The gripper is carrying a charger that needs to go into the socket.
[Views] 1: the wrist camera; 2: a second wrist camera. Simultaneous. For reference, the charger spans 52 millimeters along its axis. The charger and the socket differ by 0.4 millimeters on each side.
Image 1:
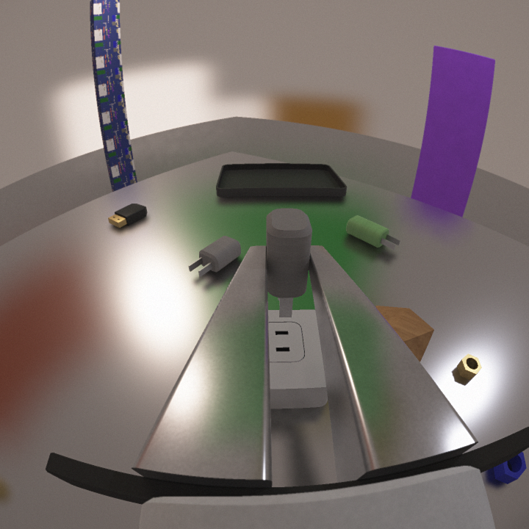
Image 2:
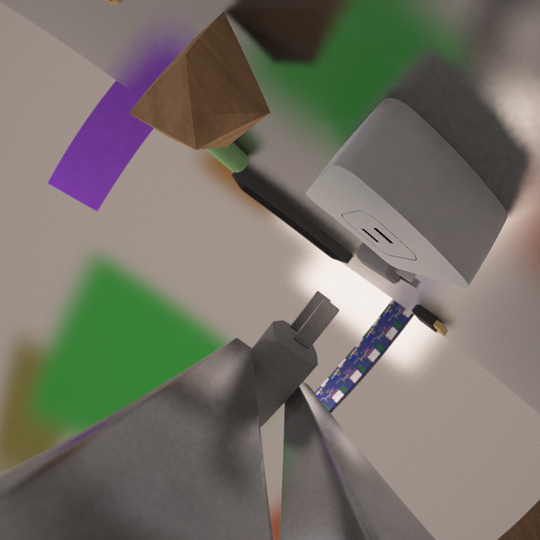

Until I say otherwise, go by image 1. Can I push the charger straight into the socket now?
Yes. It's lined up and straight, so slide it straight in.
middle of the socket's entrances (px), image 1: (282, 340)
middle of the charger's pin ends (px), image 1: (284, 308)
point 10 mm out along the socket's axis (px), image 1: (283, 329)
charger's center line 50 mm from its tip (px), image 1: (288, 223)
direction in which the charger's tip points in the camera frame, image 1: [0.01, 0.81, 0.59]
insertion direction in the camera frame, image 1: [0.00, 0.81, 0.59]
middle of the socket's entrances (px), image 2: (376, 235)
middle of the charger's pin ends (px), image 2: (328, 299)
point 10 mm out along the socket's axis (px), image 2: (359, 258)
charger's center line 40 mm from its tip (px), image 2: (258, 385)
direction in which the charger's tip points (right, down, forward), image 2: [0.60, -0.80, -0.09]
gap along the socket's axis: 27.5 mm
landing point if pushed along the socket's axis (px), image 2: (376, 235)
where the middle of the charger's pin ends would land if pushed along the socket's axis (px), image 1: (282, 340)
